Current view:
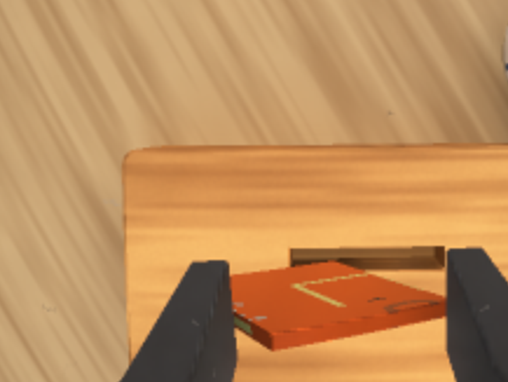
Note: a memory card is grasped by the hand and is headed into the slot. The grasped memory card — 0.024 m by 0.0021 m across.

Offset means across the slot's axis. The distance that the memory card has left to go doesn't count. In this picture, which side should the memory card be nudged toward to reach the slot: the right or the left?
It should be nudged toward the right.
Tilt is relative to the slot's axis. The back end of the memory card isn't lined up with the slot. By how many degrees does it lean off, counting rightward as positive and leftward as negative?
+27°
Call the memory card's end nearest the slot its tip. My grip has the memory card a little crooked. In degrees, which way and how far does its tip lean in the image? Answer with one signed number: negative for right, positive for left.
27°
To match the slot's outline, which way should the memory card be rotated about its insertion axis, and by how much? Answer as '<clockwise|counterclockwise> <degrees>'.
clockwise 2
